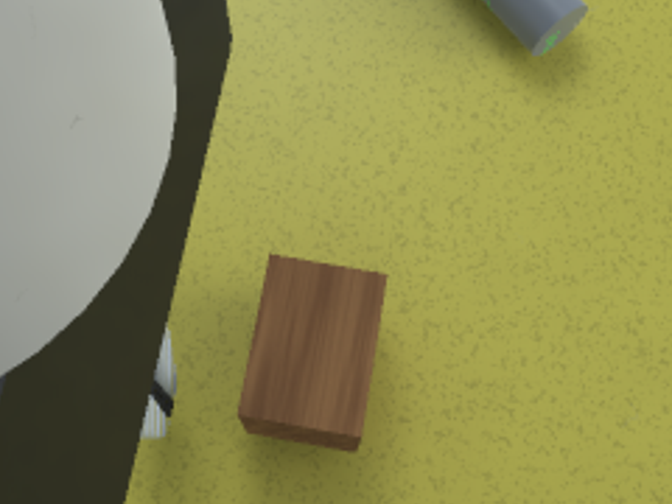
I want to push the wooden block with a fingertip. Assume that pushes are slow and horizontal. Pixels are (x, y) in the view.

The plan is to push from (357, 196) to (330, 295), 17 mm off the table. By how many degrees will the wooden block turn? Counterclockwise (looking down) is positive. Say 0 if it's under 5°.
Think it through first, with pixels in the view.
In the view, it goes mostly down.
The center of mass is at (314, 356).
The push's line passes through the center of mass.
Pushing down, through the center of mass, slides it with almost no turn.
Answer: 0
